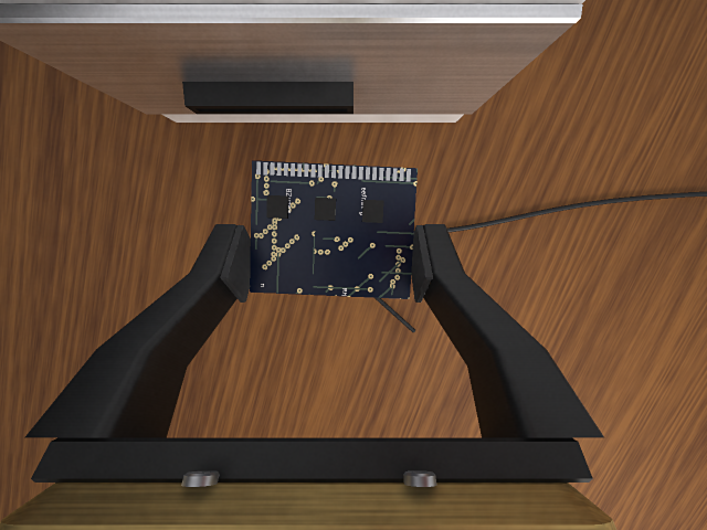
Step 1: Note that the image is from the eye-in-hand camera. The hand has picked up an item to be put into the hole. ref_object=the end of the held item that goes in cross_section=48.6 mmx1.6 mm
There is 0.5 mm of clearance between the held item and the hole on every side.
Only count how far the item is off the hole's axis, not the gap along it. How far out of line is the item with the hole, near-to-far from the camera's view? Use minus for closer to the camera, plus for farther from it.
-16.4 mm
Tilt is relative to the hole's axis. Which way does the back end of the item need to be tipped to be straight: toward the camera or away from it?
The back end needs to be tipped away from the camera.
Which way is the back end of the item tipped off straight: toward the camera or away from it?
The back end is tipped toward the camera.
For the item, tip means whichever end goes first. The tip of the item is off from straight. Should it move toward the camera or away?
toward
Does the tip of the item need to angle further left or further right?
Further left
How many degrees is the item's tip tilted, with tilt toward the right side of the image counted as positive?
3.6°
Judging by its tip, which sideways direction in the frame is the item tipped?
Right
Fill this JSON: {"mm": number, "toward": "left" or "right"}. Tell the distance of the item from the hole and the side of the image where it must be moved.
{"mm": 18.7, "toward": "left"}
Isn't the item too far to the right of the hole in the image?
Yes
